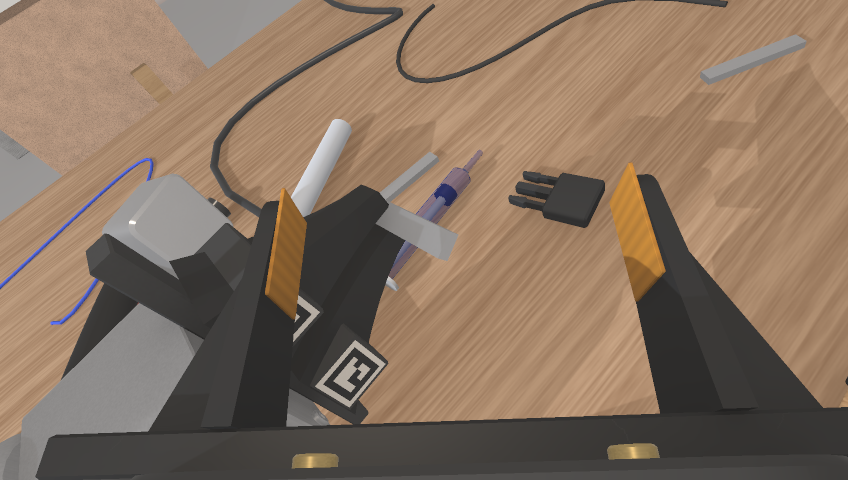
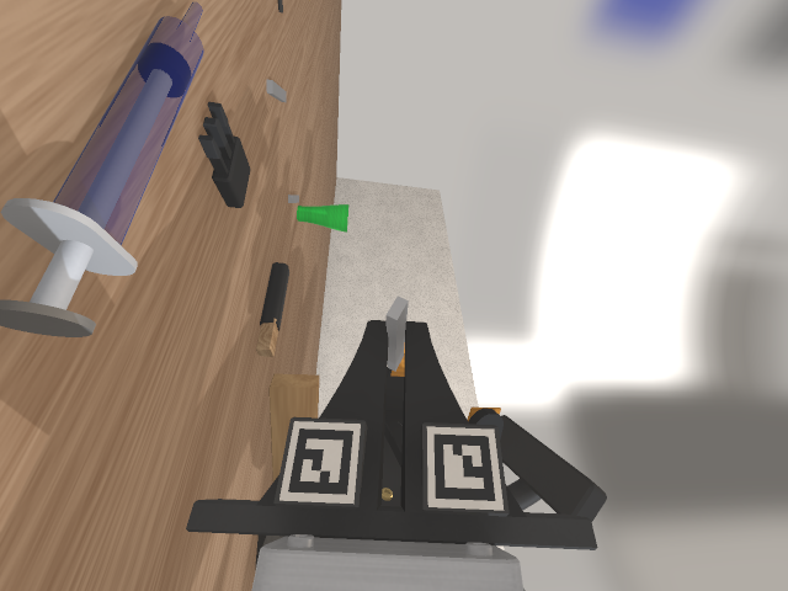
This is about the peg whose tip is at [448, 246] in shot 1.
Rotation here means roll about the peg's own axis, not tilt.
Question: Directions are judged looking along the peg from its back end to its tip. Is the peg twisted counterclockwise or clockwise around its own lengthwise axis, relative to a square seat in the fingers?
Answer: clockwise

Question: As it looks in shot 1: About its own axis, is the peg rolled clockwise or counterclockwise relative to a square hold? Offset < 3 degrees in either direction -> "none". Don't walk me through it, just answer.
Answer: counterclockwise

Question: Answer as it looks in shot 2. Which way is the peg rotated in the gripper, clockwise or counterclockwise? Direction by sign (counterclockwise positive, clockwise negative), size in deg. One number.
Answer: -25.5

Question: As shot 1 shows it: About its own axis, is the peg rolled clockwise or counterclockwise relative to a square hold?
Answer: counterclockwise
